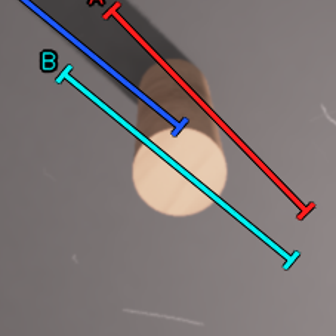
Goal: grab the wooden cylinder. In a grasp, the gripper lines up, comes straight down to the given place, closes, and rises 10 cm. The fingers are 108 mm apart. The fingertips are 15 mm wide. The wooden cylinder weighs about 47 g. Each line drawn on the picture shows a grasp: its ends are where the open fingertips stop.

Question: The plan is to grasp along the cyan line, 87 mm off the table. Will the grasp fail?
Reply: No.
